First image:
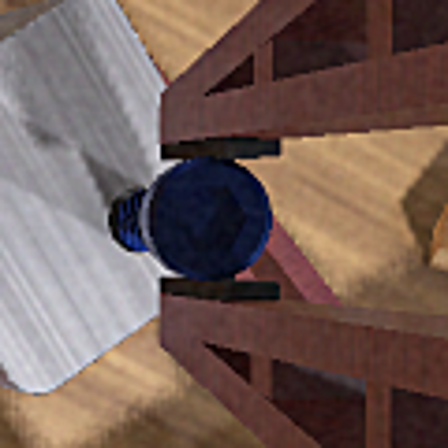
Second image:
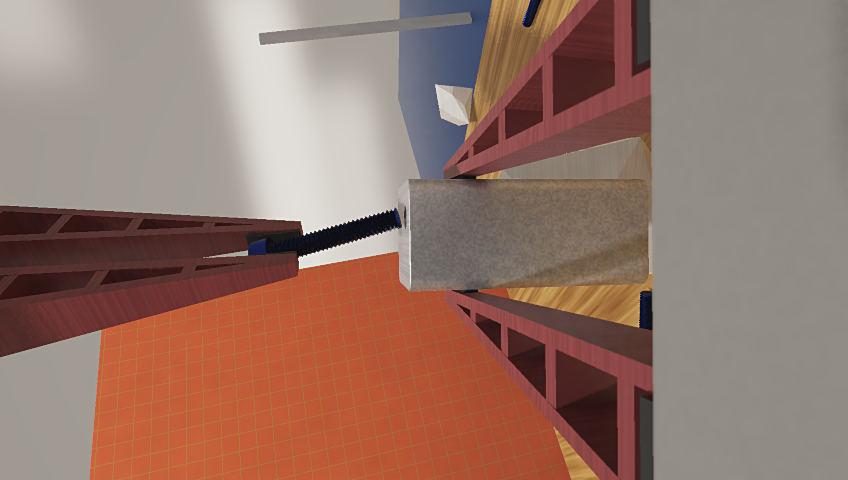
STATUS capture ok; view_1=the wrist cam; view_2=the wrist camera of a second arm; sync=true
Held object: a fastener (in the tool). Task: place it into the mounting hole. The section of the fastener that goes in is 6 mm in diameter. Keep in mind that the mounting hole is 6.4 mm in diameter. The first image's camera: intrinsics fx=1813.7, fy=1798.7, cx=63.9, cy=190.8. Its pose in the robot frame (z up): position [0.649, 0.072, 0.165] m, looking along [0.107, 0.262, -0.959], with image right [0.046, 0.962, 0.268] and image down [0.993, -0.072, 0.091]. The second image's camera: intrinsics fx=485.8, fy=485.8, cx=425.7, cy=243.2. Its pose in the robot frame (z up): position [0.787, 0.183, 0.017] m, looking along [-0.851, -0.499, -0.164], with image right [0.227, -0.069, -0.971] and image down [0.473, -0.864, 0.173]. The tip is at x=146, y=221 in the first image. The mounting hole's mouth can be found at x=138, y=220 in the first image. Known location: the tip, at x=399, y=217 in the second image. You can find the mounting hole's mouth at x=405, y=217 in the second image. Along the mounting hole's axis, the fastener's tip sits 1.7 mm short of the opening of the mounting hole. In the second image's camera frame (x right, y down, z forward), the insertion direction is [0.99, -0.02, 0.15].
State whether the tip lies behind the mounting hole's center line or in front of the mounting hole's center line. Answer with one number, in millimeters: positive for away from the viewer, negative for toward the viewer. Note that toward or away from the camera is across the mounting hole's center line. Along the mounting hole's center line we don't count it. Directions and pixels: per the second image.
-0.1
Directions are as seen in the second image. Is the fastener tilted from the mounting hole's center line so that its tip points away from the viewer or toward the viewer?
Toward
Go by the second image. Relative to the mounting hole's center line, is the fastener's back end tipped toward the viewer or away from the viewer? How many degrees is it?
10 deg away
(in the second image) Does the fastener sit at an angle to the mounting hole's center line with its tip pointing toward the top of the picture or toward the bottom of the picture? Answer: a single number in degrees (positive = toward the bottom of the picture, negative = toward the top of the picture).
-15
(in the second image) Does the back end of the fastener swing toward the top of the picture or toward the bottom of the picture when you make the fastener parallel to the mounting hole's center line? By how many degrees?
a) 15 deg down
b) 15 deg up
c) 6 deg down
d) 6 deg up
b
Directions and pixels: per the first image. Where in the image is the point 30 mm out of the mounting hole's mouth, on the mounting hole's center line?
x=294, y=221
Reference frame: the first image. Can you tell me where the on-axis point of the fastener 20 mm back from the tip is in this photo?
x=173, y=220
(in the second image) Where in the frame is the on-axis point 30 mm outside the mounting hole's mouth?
x=290, y=218
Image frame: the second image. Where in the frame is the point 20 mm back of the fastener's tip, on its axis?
x=327, y=238
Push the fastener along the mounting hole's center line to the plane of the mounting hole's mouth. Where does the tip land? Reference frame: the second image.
x=405, y=217
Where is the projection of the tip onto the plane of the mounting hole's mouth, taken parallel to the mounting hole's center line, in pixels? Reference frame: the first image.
x=139, y=221
